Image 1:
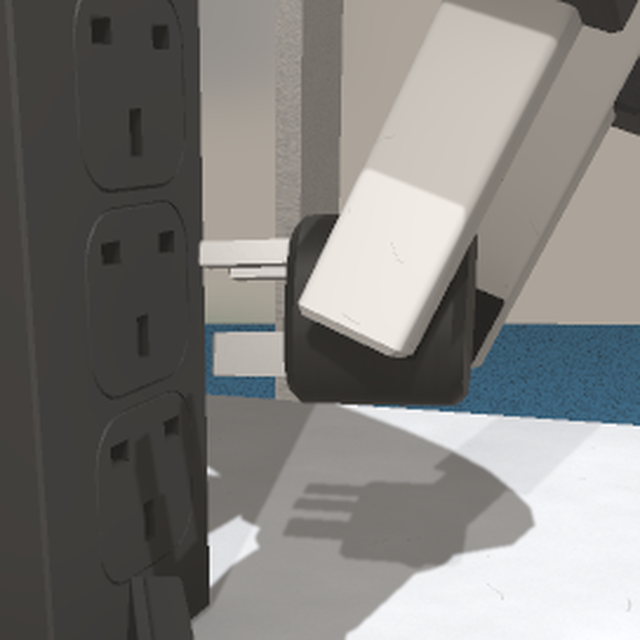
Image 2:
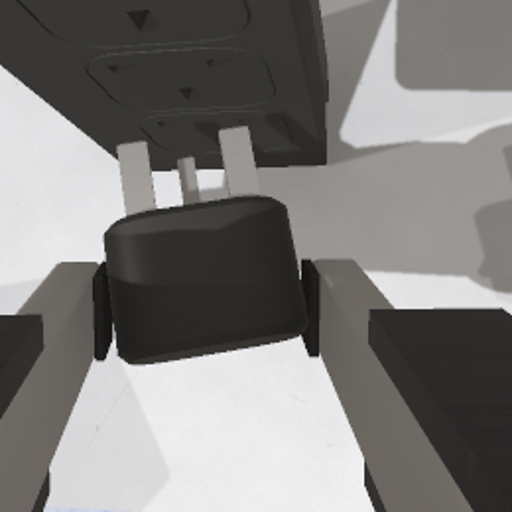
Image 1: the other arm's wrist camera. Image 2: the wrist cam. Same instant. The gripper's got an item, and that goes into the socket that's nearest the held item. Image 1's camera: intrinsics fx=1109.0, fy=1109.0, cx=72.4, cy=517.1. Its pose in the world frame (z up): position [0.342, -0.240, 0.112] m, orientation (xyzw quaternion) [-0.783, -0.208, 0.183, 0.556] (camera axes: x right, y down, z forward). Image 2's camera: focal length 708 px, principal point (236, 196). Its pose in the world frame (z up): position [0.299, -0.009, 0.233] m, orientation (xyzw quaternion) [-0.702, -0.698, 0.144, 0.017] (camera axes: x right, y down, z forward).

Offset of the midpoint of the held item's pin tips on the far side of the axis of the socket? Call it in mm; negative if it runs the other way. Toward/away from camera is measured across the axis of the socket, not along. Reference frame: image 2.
2.5
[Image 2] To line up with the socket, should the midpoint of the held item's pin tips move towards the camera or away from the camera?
towards
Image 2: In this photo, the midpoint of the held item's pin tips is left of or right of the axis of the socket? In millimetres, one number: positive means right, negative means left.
0.5
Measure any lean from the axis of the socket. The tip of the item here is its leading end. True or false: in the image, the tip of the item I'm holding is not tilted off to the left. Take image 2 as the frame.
False
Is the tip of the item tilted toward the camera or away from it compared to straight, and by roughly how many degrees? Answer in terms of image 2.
Away from the camera, 3°
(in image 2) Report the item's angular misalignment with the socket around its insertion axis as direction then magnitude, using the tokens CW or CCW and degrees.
CW 12
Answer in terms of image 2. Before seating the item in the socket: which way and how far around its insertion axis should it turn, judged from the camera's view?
counterclockwise 12°
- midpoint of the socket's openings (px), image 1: (141, 298)
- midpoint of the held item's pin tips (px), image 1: (216, 314)
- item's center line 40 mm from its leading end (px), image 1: (439, 312)
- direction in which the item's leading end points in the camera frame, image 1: [-0.93, -0.06, 0.36]
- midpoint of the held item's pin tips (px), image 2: (184, 151)
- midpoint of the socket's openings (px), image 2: (184, 82)
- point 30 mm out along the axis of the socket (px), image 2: (180, 209)
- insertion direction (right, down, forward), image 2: [0.01, -0.97, 0.23]
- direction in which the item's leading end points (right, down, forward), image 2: [-0.17, -0.95, 0.26]
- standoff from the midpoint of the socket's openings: 15.9 mm
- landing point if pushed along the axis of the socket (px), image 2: (186, 86)
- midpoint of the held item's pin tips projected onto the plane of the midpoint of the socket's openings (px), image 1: (141, 311)
